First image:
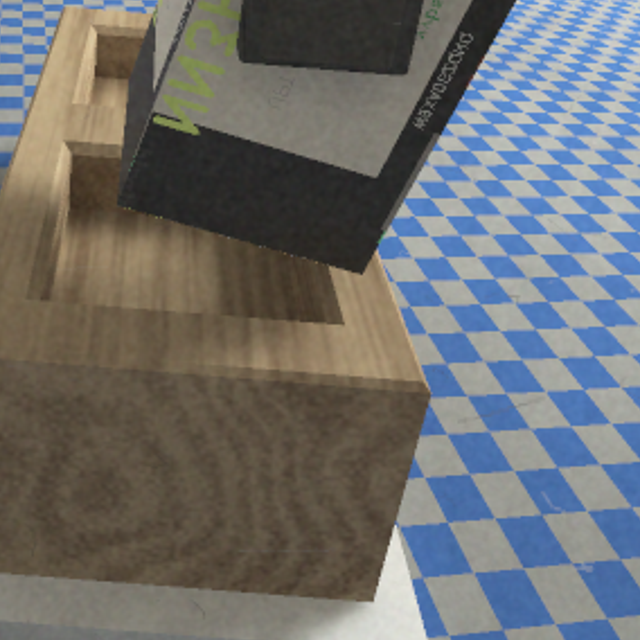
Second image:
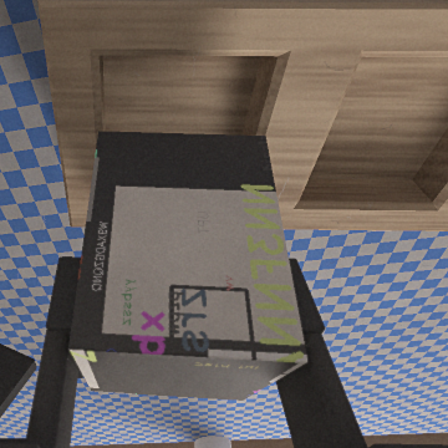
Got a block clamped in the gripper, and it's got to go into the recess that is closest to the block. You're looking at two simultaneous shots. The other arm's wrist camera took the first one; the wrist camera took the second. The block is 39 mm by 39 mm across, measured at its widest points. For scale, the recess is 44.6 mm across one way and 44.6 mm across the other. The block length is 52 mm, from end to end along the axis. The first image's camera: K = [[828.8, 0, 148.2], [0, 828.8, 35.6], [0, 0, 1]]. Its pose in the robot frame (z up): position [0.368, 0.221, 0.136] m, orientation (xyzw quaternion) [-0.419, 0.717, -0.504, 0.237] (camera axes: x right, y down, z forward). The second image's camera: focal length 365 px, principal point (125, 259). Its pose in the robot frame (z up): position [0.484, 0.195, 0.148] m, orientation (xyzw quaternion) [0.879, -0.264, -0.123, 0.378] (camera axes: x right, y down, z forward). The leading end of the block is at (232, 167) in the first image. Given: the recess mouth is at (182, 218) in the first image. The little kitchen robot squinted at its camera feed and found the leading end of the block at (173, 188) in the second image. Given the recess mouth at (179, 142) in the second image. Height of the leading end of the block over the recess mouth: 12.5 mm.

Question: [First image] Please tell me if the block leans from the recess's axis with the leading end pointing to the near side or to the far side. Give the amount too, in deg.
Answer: far side, 1°
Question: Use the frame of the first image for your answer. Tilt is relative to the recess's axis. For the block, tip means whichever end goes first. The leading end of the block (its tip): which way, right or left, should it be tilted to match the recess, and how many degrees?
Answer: Right, 14°
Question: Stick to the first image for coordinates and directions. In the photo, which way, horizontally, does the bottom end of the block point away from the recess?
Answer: Left
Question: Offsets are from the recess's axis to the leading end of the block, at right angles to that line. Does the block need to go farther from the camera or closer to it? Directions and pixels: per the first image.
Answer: Farther from the camera, by 1.2 mm.
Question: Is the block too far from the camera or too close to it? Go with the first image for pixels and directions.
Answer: Too close to the camera, by 1.2 mm.
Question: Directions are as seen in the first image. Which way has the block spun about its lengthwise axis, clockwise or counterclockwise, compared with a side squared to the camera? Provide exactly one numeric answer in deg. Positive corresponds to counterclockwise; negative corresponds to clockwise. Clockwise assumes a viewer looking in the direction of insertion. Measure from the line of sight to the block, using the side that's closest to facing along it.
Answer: 17
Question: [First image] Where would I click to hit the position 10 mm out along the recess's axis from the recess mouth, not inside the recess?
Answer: (188, 170)
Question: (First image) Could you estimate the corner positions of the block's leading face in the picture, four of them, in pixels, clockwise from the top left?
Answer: (128, 81), (319, 138), (361, 276), (116, 206)
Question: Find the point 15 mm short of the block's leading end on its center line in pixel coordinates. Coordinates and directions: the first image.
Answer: (264, 94)
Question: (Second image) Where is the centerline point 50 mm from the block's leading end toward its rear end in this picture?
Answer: (174, 368)
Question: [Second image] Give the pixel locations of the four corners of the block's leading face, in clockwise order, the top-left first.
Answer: (98, 130), (265, 135), (227, 230), (107, 225)
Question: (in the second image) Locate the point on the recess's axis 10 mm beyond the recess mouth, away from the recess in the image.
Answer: (182, 160)
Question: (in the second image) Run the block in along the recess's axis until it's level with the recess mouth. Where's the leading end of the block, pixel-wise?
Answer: (170, 163)
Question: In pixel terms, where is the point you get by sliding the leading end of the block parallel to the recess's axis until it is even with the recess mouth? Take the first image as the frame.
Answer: (223, 228)
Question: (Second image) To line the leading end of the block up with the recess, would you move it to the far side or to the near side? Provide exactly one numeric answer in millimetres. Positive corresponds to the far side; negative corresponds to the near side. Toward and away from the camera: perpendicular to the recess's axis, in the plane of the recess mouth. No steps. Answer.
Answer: -6.6
